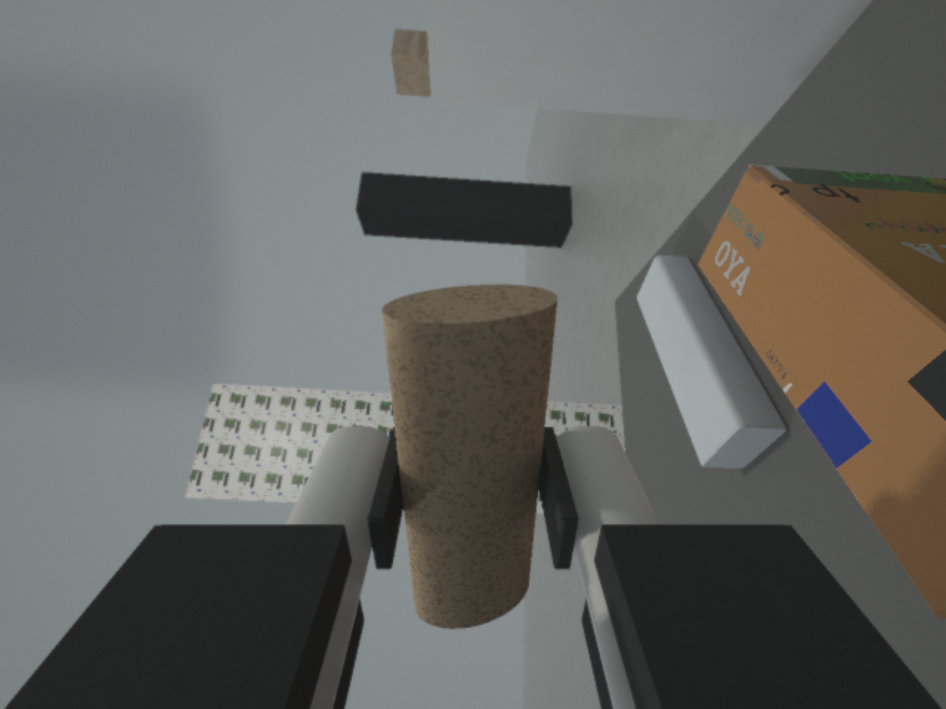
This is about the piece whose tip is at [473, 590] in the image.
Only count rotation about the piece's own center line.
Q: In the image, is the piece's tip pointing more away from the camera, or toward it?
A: Away

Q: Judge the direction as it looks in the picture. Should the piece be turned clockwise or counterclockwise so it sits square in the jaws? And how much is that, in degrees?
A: Clockwise, 17 degrees

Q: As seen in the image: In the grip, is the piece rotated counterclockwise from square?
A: Yes
